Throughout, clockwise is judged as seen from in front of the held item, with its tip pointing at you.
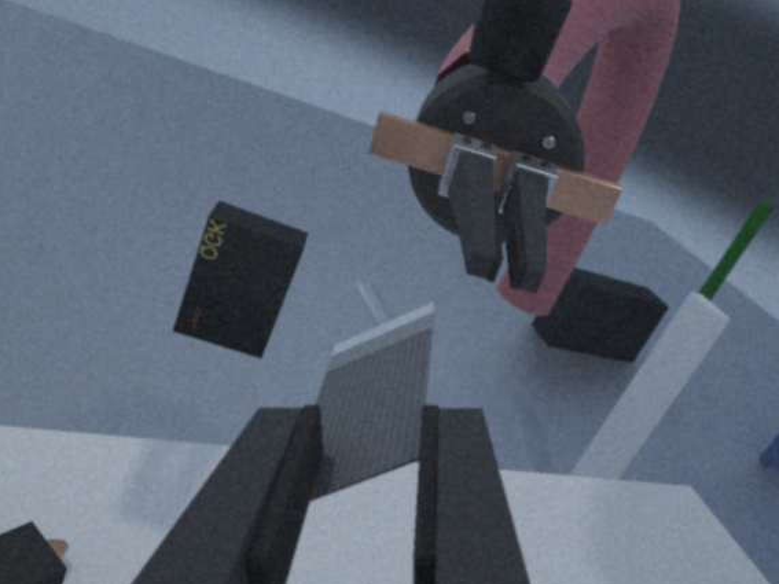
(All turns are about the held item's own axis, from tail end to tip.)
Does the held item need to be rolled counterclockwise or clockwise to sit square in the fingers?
Counterclockwise
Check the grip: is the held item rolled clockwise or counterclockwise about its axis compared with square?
Clockwise
